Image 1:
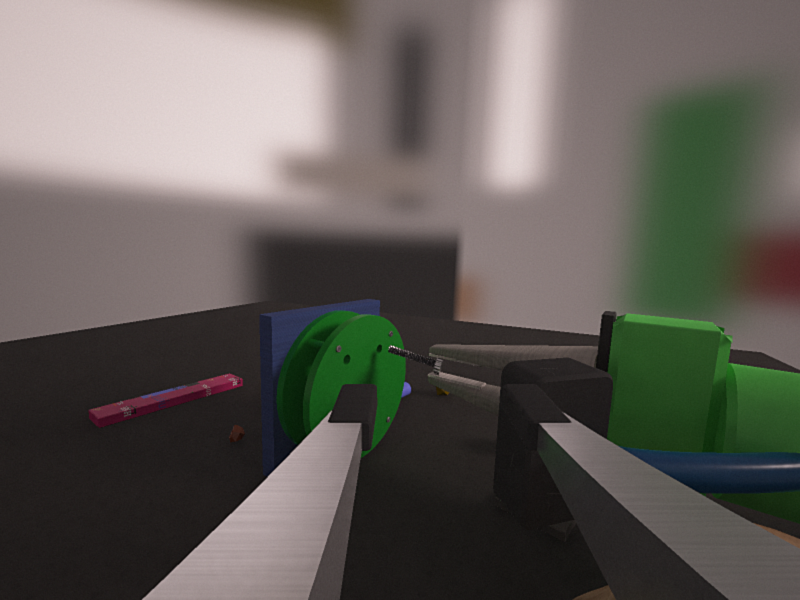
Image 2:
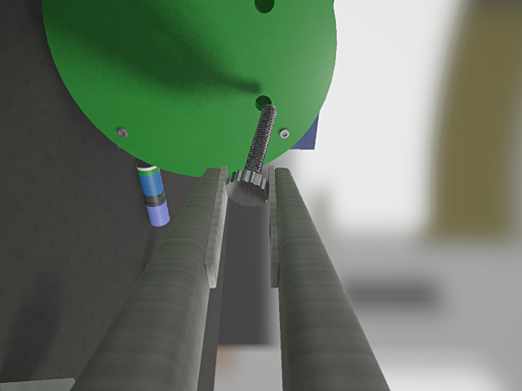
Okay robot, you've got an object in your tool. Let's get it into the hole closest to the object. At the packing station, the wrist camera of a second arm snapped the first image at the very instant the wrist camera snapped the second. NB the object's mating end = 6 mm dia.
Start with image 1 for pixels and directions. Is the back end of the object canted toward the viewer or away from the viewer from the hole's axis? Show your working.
If it were straight, the object would be seen about 56° from end-on
It's seen about 75° from end-on
Its back end leans 75 - 56 = 19° away from the viewer, so its tip points toward the viewer
=> Away
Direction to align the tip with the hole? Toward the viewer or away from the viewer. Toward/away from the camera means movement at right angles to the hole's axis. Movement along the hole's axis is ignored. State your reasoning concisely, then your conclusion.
Image 1: tip at (389, 348), hole at (379, 348)
Image 2: tip at (269, 109), hole at (263, 103)
Let g be the gap along the axis, d the offset away from image 1's camera, and s the offset downward in image 1
s ≈ -1.6 mm
In image 1 it looks 7.4 mm out along the axis: 0.81 g + 0.58 d = 7.4
In image 2 it looks 2.4 mm out along the axis: 0.39 g + 0.87 d - 0.32 s = 2.4
Solving: g = 11.2 mm, d = -2.8 mm
=> Away
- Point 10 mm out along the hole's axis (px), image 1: (389, 351)
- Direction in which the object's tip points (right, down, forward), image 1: [-0.93, -0.27, 0.26]
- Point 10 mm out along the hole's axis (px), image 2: (263, 113)
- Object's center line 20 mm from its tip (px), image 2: (259, 146)
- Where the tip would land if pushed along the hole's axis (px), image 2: (269, 98)
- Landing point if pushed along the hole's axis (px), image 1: (377, 346)
